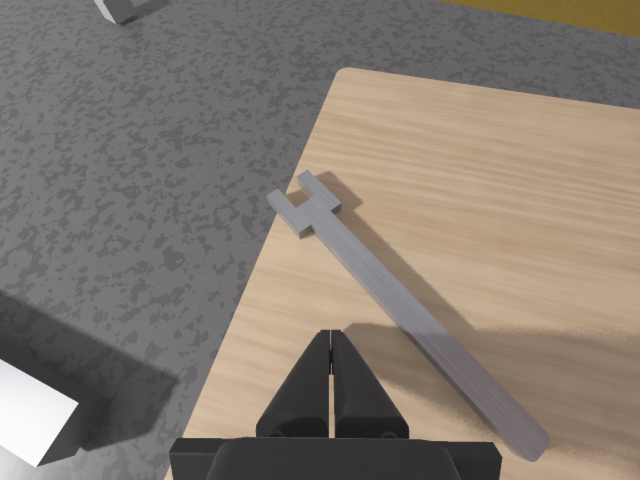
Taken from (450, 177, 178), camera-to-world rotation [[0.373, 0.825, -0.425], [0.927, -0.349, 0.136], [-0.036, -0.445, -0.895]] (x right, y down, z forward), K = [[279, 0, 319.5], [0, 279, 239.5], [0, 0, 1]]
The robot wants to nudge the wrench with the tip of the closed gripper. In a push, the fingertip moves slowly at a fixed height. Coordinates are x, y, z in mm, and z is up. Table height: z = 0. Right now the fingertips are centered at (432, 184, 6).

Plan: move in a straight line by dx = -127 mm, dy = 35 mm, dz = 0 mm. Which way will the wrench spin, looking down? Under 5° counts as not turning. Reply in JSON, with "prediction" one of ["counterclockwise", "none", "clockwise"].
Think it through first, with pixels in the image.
The push goes from (330, 341) to (309, 167).
In the image, it goes mostly up.
The center of mass is at (374, 277).
The push's line passes left of the center of mass.
Pushing up, left of the center of mass, turns it clockwise.
Answer: {"prediction": "clockwise"}

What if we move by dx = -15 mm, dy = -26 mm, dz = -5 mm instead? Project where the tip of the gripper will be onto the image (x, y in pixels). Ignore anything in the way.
(282, 335)
